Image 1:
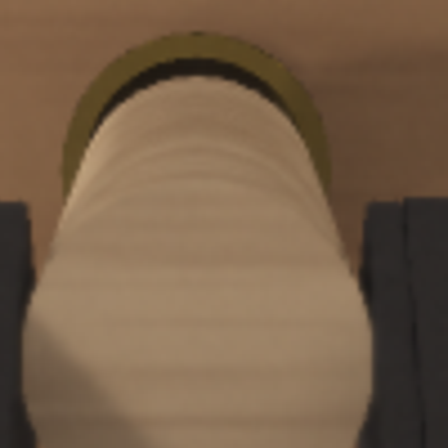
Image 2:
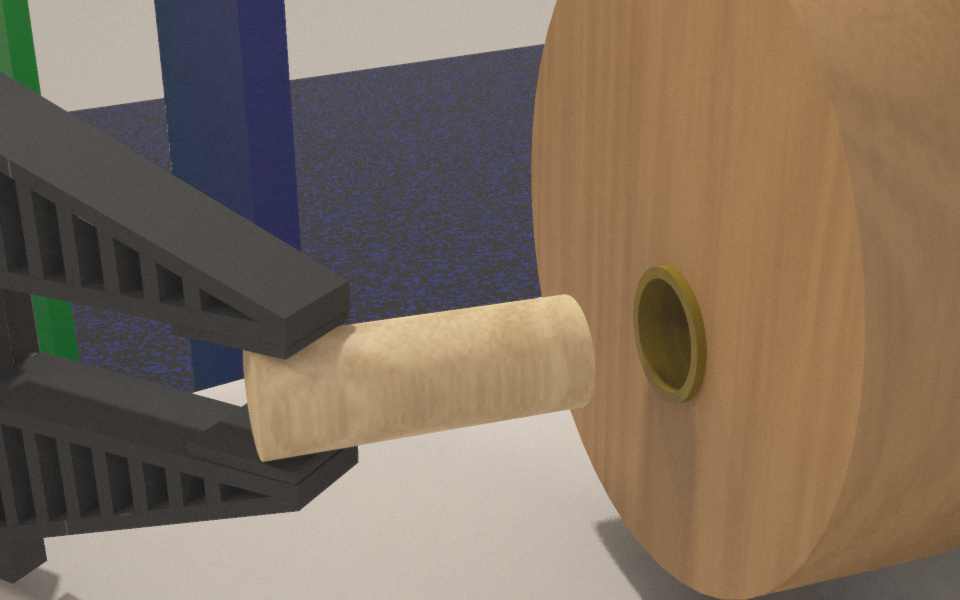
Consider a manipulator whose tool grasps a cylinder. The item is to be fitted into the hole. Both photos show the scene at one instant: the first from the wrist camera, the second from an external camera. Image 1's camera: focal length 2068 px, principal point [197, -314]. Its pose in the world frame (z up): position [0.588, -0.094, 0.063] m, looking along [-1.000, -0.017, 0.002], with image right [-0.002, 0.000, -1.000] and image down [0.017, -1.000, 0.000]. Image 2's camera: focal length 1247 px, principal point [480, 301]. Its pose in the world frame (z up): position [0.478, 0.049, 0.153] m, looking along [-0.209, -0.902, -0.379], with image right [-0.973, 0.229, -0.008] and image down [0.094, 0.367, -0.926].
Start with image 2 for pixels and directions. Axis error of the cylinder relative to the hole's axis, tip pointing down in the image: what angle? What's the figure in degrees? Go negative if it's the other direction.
0
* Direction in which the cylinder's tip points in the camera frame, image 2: [0.95, -0.13, 0.30]
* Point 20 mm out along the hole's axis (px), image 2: [559, 351]
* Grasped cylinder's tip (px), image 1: [197, 197]
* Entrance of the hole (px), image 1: [196, 170]
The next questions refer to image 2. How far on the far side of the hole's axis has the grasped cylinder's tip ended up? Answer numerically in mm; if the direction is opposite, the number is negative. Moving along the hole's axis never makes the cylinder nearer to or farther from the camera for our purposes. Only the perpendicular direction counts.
-0.2
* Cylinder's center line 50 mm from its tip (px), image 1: [197, 338]
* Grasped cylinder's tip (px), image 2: [572, 350]
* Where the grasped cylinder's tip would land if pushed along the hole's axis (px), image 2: [664, 336]
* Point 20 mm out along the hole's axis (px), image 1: [195, 206]
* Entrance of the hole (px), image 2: [663, 335]
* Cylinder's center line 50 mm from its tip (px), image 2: [285, 395]
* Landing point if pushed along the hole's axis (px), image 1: [197, 167]
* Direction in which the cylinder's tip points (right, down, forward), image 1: [0.00, 0.08, 1.00]
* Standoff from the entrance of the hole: 17.7 mm
